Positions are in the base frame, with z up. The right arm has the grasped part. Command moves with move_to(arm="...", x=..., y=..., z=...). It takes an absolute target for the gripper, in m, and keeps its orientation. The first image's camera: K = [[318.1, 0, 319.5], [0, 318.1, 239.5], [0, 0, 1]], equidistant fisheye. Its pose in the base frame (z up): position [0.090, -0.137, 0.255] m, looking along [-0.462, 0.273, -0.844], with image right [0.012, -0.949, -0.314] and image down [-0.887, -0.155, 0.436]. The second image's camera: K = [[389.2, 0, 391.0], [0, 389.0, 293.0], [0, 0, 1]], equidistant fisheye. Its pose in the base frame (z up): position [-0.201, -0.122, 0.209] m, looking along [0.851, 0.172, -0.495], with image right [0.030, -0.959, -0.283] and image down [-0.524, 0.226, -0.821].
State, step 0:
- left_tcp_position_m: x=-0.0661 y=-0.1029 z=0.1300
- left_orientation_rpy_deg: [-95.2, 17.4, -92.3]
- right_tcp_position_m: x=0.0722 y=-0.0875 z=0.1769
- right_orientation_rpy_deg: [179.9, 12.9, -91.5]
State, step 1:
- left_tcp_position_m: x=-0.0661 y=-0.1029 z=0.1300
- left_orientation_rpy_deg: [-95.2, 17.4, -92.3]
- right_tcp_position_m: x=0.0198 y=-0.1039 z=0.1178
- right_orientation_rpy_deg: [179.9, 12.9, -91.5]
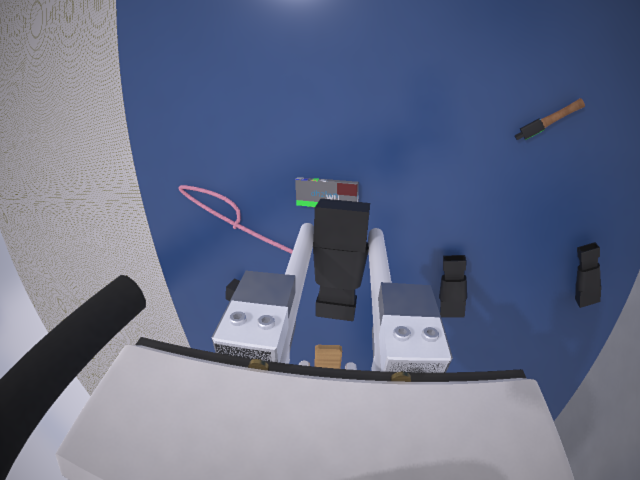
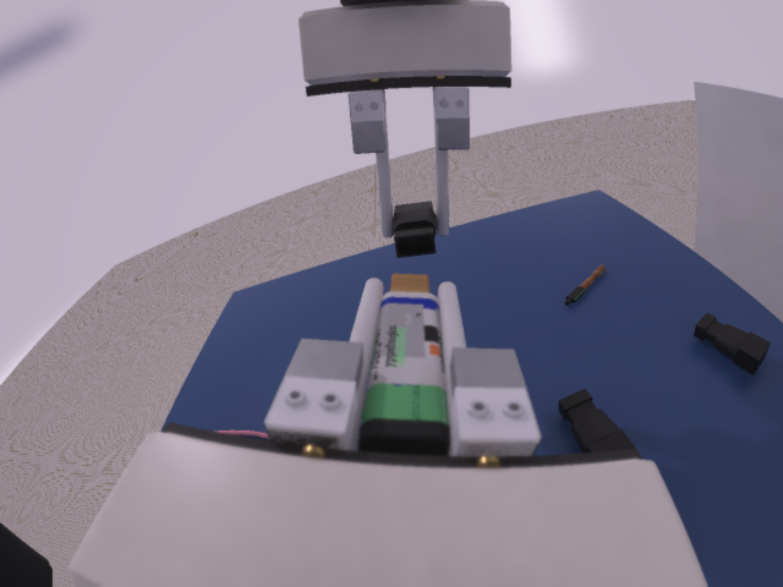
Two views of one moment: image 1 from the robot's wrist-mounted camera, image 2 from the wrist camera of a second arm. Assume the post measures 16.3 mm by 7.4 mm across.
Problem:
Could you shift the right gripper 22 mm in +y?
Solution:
move_to(arm="right", x=0.0198, y=-0.0819, z=0.1178)
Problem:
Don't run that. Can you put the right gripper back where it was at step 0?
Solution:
move_to(arm="right", x=0.0722, y=-0.0875, z=0.1769)
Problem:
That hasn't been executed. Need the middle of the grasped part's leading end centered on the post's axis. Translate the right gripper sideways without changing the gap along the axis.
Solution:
move_to(arm="right", x=0.0194, y=-0.1003, z=0.1133)
